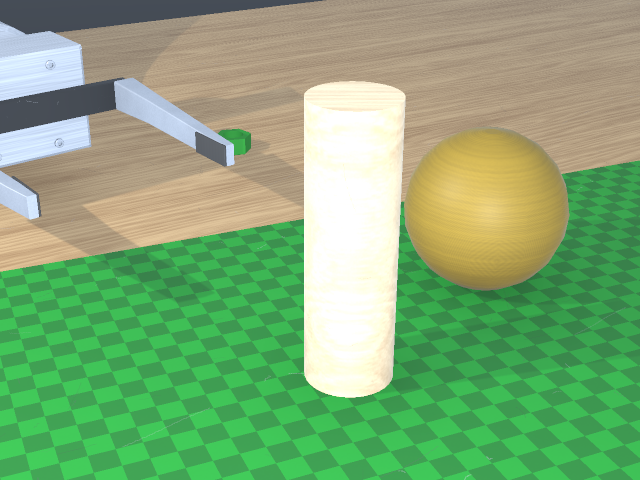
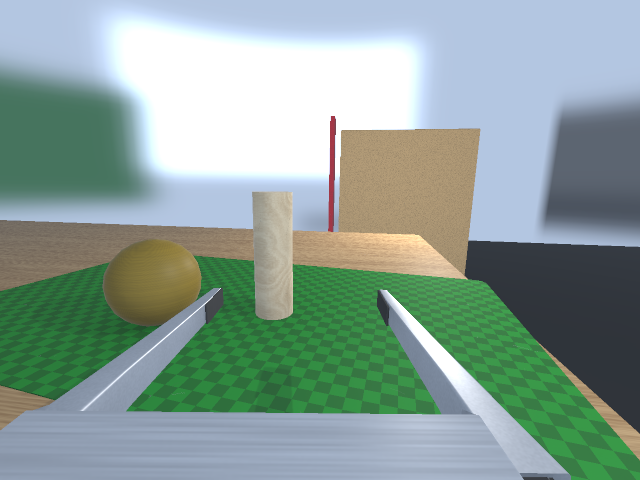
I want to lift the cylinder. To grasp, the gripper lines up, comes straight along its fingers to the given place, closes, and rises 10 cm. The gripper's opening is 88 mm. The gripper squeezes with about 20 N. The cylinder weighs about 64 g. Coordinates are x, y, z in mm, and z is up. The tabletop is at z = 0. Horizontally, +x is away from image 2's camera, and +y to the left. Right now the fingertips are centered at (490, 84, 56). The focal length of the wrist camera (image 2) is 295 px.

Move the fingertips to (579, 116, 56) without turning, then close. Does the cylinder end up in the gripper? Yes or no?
No

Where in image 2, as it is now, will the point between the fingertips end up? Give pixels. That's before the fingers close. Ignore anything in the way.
(269, 257)

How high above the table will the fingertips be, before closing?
56 mm

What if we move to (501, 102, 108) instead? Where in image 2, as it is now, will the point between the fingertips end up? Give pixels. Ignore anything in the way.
(270, 204)

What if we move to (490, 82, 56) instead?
(302, 297)

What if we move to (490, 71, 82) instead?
(322, 253)

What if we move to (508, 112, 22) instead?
(259, 335)

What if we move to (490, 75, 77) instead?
(316, 262)

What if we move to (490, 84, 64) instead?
(300, 283)

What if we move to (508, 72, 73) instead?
(320, 261)

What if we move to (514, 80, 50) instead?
(308, 292)
